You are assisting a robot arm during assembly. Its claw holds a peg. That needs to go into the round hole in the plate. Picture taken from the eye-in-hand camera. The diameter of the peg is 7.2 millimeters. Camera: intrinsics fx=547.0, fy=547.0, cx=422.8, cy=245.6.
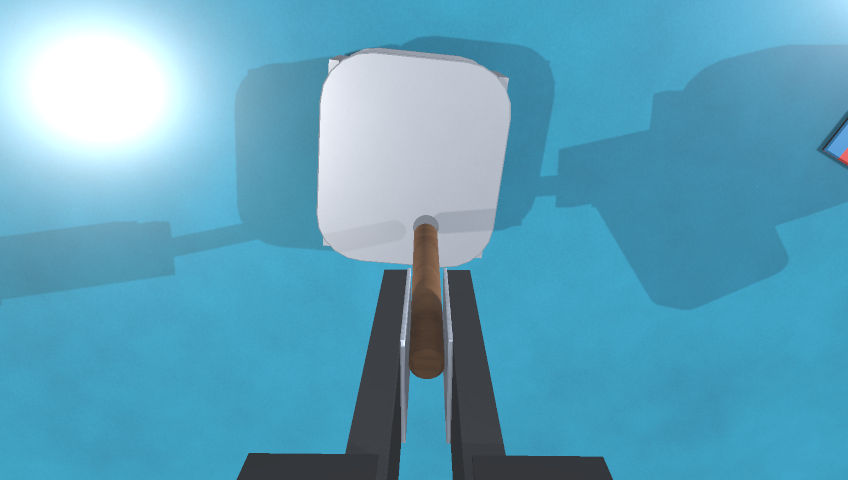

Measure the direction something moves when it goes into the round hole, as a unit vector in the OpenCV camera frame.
[-0.03, -0.38, 0.93]
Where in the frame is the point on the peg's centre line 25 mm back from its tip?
(426, 269)
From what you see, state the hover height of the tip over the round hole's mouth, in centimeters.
0.77 cm
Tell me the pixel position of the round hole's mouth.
(425, 227)
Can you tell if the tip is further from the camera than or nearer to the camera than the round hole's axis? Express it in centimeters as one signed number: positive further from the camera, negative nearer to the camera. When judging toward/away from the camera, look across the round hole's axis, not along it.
-0.08
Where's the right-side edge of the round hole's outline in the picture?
(438, 226)
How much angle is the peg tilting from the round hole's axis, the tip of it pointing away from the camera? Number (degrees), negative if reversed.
-1
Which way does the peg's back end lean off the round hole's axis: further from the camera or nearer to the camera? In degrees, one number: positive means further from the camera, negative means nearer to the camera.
+1
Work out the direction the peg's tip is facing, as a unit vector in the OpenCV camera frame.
[0.00, -0.40, 0.92]
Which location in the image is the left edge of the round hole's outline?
(413, 228)
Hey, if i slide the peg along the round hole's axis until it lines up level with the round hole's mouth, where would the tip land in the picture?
(424, 224)
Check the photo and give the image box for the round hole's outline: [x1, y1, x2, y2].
[413, 215, 438, 239]
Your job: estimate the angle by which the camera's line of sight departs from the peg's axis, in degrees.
22 degrees
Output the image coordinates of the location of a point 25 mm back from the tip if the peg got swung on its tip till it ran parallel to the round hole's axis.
(428, 266)
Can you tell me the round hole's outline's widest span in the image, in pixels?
26 px
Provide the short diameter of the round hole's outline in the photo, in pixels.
24 px
